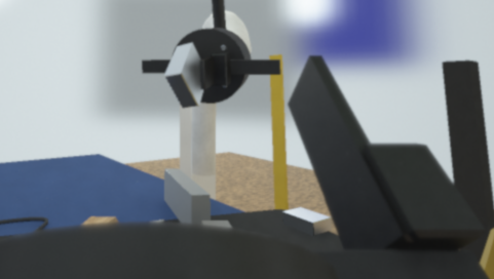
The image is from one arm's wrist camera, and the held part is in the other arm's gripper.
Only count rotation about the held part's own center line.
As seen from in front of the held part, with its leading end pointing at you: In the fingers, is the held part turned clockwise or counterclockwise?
Counterclockwise

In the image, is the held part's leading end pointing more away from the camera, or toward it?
Toward
